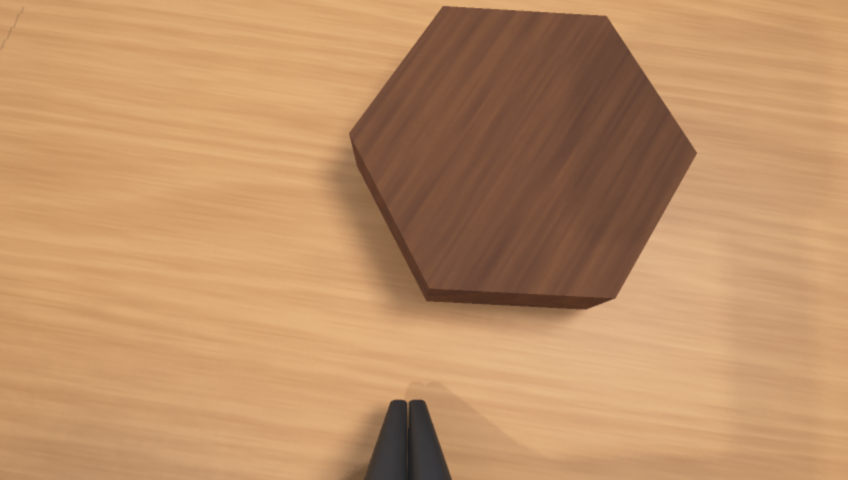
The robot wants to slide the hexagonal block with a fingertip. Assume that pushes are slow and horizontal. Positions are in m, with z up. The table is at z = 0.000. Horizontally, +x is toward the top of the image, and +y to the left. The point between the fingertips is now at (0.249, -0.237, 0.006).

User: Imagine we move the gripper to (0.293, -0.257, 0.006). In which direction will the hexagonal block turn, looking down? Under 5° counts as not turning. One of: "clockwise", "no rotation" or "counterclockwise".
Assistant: no rotation

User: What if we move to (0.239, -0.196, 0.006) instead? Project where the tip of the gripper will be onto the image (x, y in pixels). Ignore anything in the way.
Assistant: (219, 462)
